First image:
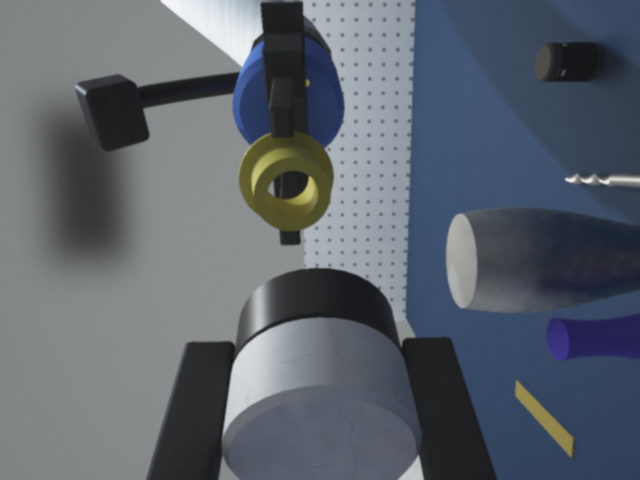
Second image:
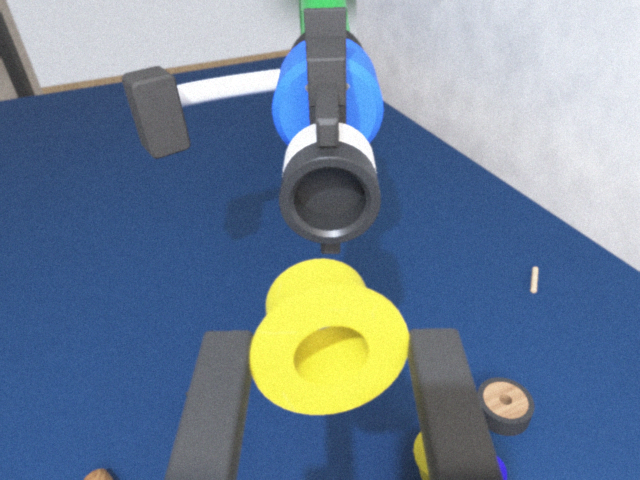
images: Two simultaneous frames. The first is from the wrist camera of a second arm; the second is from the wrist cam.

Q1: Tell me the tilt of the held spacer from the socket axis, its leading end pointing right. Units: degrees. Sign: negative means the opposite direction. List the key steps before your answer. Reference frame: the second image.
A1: Leading end at (317, 303)
20 mm back along its center line: (328, 347)
If it were straight, that would be at (316, 355)
The difference has a component of 12.7 px right
At about 3.75 px/mm, that's 12.7 / 3.75 = 3.4 mm
Its tail end leans asin(3.4 / 20) = 10° that way, so its leading end points left
=> -10

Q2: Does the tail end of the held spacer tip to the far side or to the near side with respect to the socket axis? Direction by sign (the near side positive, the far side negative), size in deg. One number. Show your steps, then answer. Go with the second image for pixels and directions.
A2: Leading end at (317, 303)
20 mm back along its center line: (328, 347)
If it were straight, that would be at (316, 355)
The difference has a component of 6.7 px to the near side
At about 2.52 px/mm, that's 6.7 / 2.52 = 2.7 mm
Its tail end leans asin(2.7 / 20) = 8° that way, so its leading end points to the far side
=> 8

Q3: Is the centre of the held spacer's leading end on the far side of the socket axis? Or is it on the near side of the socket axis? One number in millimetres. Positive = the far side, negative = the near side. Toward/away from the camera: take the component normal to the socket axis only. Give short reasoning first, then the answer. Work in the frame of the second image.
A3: The second image: leading end at (317, 303), socket at (329, 203)
The first image: leading end at (292, 195), socket at (316, 327)
Let g be the gap along the axis, d the offset away from the second image's camera, and s the offset to the right in the second image
s ≈ -4.5 mm
In the second image it looks 30.0 mm out along the axis: 0.52 g + 0.85 d + 0.02 s = 30.0
In the first image it looks 51.8 mm out along the axis: 0.71 g + 0.01 d - 0.7 s = 51.8
Solving: g = 68.6 mm, d = -6.6 mm
=> -6.6

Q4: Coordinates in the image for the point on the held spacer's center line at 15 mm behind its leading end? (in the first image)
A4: (288, 183)

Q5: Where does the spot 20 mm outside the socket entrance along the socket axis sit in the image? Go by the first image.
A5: (314, 282)

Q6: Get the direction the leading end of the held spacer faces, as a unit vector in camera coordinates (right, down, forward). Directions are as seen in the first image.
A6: [0.17, 0.41, -0.90]

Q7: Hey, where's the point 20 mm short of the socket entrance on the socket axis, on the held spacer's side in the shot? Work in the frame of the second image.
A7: (330, 230)

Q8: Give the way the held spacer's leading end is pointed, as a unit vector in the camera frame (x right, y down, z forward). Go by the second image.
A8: [-0.16, -0.46, 0.87]

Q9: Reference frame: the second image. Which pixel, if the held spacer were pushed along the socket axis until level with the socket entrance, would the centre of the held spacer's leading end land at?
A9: (319, 189)

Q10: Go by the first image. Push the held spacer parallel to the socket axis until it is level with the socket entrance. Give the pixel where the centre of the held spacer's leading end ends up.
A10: (291, 317)

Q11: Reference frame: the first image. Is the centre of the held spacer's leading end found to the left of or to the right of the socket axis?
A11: Left

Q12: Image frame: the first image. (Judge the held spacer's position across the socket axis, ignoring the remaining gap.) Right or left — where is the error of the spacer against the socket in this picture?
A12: Left
